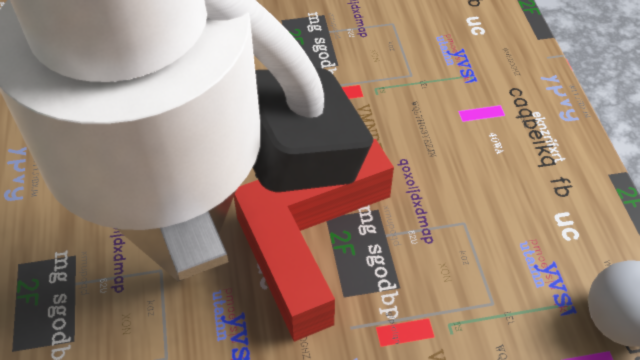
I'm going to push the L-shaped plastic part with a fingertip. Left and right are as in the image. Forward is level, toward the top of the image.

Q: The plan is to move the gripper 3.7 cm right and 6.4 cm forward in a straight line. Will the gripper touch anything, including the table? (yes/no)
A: yes
